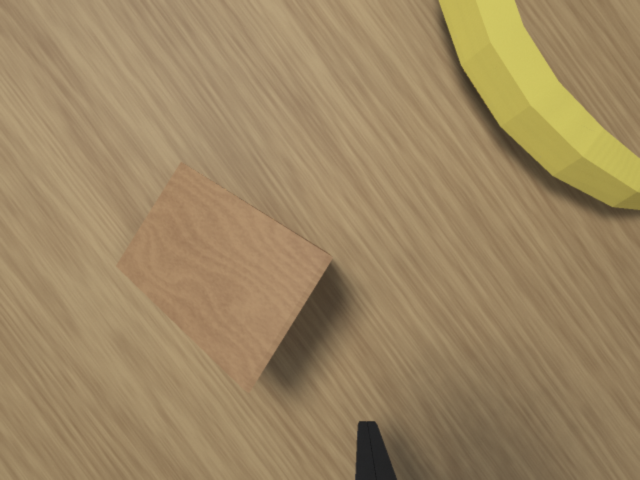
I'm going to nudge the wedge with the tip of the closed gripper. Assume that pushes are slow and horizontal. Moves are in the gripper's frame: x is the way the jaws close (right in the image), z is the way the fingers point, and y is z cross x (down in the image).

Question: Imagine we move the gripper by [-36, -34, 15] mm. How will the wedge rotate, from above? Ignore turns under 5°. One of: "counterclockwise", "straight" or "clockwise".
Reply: straight

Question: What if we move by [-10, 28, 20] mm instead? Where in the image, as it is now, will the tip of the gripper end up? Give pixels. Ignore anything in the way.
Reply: [332, 432]
